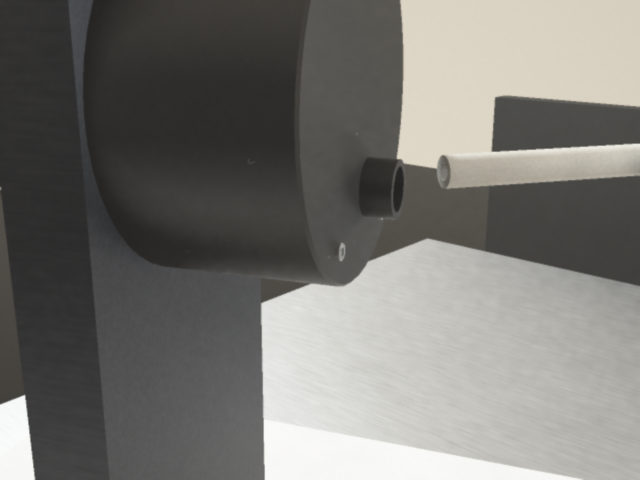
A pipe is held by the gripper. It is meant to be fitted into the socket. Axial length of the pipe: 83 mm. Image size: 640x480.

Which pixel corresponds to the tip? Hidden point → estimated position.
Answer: (443, 171)

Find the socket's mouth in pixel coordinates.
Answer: (398, 189)

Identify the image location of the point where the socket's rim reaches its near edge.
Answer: (393, 189)

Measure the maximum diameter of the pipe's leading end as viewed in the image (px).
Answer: 34

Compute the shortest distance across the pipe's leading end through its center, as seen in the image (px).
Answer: 13

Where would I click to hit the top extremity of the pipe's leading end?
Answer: (443, 155)

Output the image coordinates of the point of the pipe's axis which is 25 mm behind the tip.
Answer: (524, 166)

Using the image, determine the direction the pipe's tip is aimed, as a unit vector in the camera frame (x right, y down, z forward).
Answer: [-0.97, 0.08, -0.25]

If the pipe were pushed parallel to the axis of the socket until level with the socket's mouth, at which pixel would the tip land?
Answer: (419, 170)

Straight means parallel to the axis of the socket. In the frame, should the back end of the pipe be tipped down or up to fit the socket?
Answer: down

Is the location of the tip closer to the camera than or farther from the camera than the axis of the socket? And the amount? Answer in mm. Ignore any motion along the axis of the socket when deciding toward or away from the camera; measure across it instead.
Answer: 25.5 mm farther

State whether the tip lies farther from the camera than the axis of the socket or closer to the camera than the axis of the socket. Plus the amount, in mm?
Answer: 25.5 mm farther

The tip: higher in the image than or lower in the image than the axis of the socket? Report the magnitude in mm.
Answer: 5.5 mm higher

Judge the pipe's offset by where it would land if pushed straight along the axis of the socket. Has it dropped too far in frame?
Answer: No

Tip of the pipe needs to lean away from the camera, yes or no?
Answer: Yes

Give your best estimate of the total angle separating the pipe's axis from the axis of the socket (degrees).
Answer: 33.7
